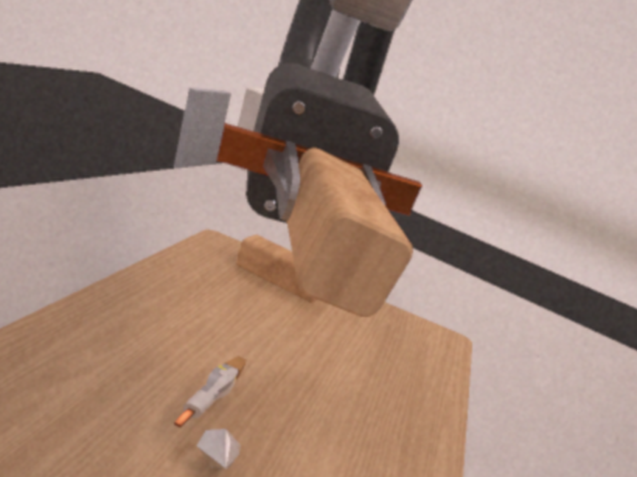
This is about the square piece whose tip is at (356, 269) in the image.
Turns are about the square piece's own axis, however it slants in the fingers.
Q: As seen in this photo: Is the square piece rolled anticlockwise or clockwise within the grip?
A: clockwise

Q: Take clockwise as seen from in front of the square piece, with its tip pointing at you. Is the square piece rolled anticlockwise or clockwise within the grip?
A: clockwise
